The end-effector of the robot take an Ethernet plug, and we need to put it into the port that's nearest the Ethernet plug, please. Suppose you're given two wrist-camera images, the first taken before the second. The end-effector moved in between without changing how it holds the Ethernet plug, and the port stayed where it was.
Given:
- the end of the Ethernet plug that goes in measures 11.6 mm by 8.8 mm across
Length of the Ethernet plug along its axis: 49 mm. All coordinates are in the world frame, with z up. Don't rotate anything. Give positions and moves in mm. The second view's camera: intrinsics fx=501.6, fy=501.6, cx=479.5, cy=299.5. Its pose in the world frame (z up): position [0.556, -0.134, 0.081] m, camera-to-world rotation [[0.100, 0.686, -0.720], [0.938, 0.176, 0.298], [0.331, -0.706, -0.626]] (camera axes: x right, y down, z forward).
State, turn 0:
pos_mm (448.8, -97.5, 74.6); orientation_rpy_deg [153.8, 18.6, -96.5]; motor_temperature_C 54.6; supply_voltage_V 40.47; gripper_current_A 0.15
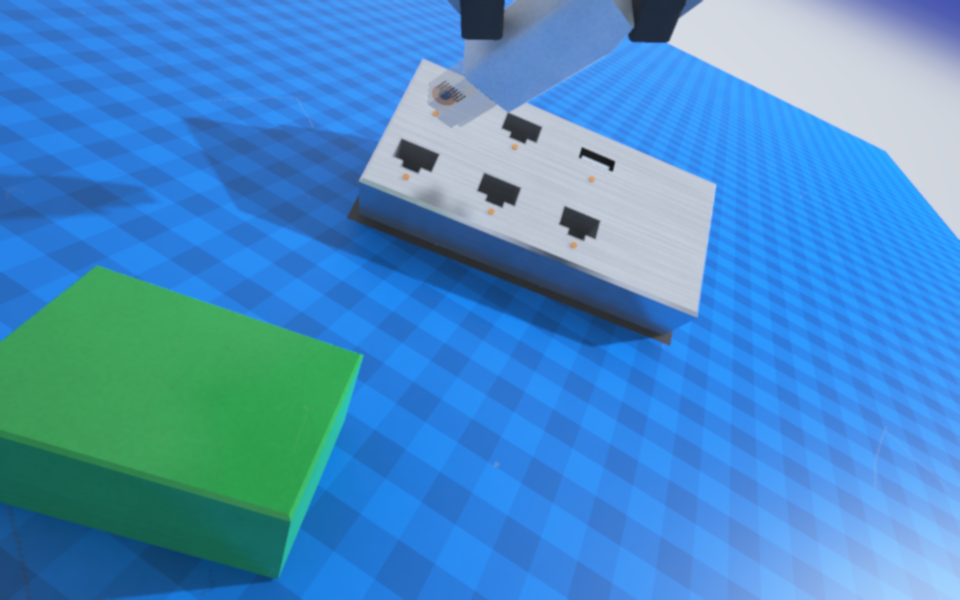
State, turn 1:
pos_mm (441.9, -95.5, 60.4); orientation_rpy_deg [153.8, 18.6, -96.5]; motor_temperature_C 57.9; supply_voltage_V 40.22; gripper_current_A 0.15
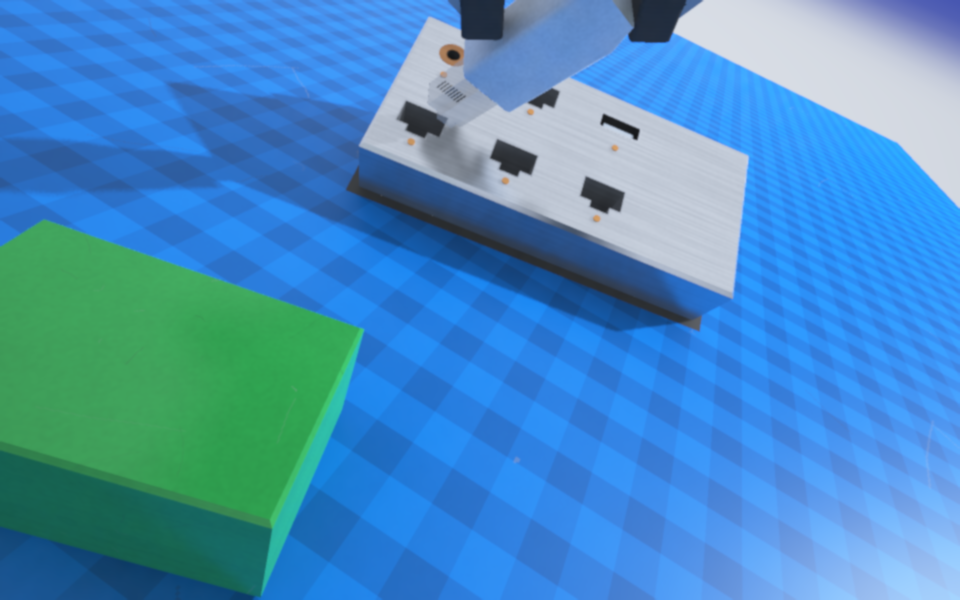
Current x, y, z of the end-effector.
(441.9, -95.5, 60.4)

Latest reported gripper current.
0.15 A

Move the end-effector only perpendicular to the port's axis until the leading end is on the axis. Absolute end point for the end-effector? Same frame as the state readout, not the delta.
(441.8, -100.5, 59.8)

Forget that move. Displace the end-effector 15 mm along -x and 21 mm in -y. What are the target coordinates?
(426.9, -116.5, 60.4)

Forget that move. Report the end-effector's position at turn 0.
(448.8, -97.5, 74.6)
